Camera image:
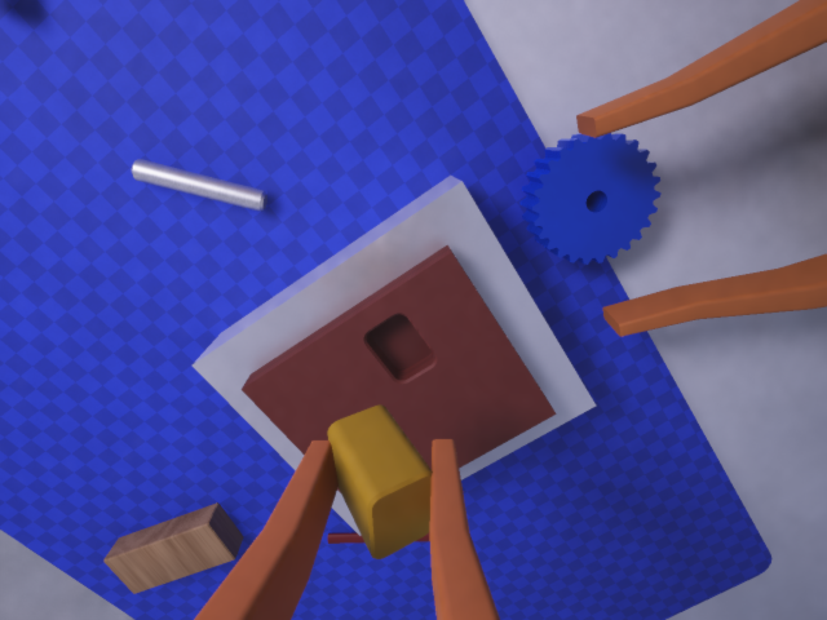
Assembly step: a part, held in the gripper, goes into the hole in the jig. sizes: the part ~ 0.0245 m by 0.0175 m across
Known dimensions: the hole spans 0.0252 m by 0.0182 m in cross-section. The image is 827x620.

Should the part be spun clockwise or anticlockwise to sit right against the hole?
anticlockwise
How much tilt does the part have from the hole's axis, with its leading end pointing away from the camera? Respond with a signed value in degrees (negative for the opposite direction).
-8
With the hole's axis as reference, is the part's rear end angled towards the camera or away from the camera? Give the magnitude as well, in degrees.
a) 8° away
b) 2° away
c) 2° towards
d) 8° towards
a
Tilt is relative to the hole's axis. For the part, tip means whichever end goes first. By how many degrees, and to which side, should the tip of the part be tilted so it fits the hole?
27° to the right
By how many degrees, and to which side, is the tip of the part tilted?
27° to the left
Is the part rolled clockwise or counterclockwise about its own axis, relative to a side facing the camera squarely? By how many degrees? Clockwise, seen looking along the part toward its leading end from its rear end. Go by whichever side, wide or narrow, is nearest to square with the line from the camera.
17° clockwise
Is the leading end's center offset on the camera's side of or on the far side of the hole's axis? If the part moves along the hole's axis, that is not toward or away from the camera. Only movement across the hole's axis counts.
far side
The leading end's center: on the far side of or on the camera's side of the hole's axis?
far side
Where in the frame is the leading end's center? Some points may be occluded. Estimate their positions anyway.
x=359, y=443
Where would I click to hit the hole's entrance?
x=401, y=349
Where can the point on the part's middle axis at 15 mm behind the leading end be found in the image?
x=382, y=482
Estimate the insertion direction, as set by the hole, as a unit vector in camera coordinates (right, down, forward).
[-0.05, -0.36, 0.93]
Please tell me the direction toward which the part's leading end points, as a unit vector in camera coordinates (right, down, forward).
[-0.49, -0.44, 0.75]
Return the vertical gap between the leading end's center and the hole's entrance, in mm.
47.2
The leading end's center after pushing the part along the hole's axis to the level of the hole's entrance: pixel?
x=367, y=364
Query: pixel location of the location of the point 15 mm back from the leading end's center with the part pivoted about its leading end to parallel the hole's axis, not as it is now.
x=355, y=481
